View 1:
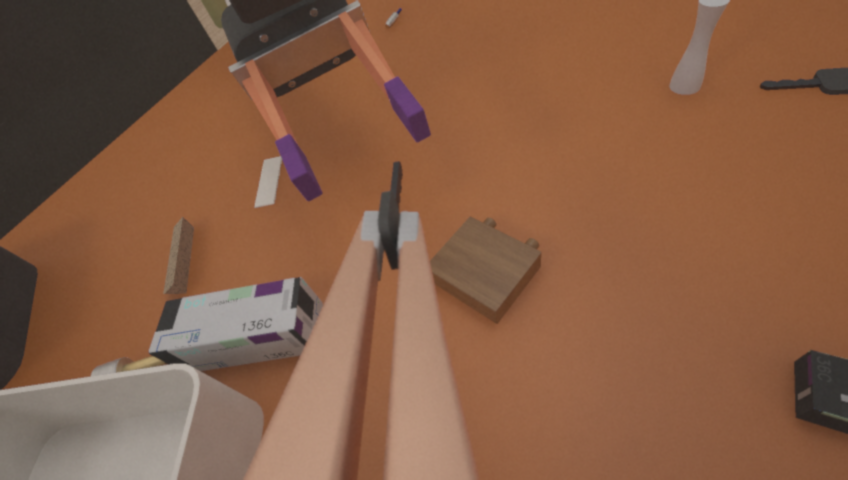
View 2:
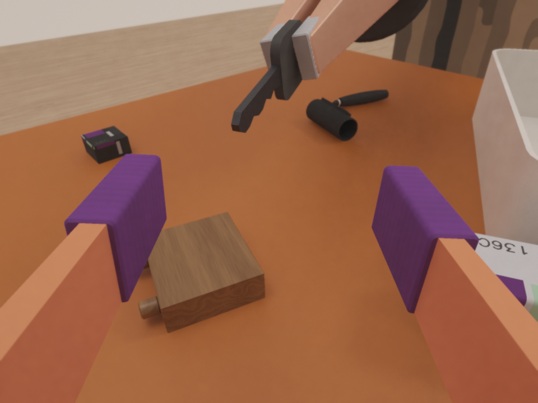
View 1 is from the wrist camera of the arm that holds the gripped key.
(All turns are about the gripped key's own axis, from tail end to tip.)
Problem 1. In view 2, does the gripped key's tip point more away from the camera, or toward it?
Toward
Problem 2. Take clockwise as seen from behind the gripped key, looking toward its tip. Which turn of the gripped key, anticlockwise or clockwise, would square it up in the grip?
Clockwise
